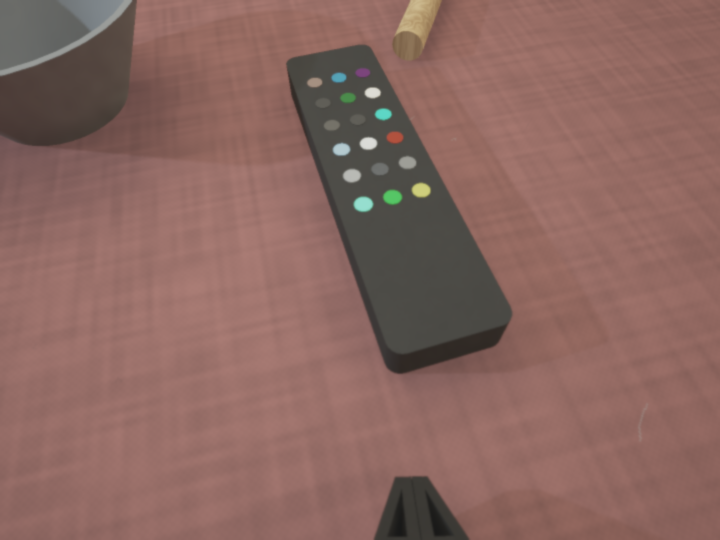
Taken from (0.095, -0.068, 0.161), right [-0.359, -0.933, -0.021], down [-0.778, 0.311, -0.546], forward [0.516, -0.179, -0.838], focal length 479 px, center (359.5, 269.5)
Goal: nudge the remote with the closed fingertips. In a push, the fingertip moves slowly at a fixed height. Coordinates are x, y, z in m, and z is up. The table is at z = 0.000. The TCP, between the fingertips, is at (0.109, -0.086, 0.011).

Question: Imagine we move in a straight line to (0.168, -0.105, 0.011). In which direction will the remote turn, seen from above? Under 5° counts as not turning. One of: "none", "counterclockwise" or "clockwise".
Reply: none

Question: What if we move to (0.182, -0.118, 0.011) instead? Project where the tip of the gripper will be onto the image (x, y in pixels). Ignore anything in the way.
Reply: (409, 264)

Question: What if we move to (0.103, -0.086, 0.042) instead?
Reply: (431, 507)
